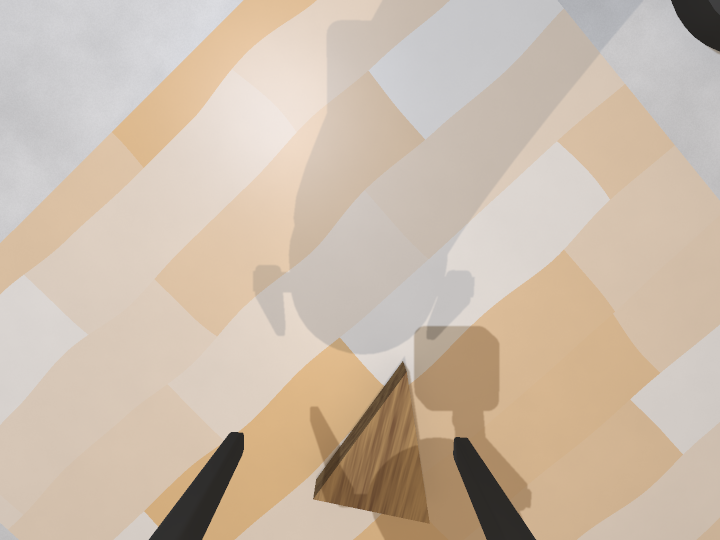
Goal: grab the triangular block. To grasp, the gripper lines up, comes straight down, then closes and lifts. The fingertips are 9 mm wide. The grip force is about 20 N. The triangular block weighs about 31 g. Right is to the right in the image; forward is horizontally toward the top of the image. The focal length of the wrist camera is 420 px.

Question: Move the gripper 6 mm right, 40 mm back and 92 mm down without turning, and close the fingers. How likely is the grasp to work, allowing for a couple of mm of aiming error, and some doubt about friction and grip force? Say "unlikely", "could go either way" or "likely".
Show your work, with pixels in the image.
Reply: Open fingertips: (298, 426) and (426, 429)
Their height above the table: 5 mm
Way in: clear.
The fingers overlap it by 13 mm from their tips.
Width at the pads: 33 mm
Once gripped, the pads press on it about 20° from head-on.
Weight: about 31 g
Center of mass: (382, 456), 15 mm horizontally from the middle of where it's gripped
The pads can hold that.
Answer: likely
